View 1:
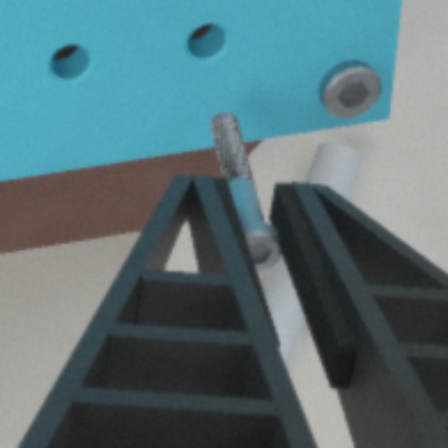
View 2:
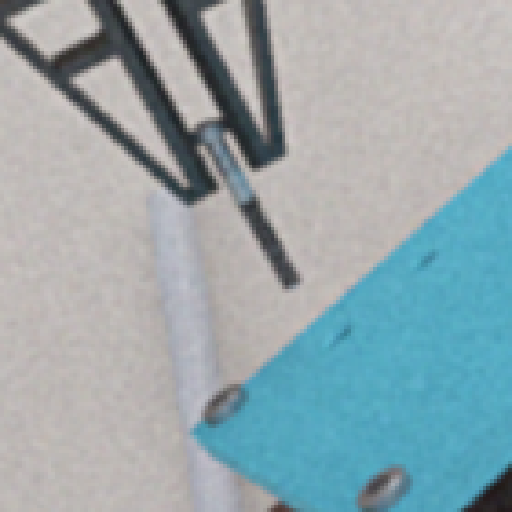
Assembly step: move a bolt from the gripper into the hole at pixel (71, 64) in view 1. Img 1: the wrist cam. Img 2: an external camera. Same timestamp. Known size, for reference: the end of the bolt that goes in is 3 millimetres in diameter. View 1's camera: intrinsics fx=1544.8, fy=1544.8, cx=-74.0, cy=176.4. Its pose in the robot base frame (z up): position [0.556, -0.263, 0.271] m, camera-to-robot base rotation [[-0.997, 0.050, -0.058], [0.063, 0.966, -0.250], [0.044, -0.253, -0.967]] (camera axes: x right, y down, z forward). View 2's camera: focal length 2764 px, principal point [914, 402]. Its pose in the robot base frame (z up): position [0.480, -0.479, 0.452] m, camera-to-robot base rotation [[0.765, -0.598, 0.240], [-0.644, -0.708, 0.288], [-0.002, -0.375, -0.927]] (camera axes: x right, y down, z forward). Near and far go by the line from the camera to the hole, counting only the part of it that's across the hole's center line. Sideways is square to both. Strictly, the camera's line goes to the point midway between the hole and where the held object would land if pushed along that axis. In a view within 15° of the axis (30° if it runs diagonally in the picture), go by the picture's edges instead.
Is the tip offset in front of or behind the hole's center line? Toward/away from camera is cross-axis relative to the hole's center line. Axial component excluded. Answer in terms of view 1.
Behind
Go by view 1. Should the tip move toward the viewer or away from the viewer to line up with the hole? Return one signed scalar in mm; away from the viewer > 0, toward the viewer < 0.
-10.7
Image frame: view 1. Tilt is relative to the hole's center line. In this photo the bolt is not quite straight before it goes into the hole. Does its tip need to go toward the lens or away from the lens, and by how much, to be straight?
Toward the lens, 7.9°
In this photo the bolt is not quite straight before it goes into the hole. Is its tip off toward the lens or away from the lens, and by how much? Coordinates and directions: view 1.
Away from the lens, 7.9°
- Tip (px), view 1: [223, 123]
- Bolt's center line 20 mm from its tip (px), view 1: [250, 225]
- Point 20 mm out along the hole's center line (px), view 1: [119, 166]
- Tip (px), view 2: [293, 285]
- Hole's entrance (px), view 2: [422, 261]
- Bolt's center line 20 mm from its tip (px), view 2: [221, 155]
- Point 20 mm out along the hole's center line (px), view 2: [328, 147]
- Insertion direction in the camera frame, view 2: [0.55, 0.73, 0.41]
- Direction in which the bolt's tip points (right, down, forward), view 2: [0.37, 0.83, 0.41]
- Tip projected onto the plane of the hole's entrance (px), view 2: [330, 328]
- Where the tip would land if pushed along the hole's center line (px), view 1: [201, 86]
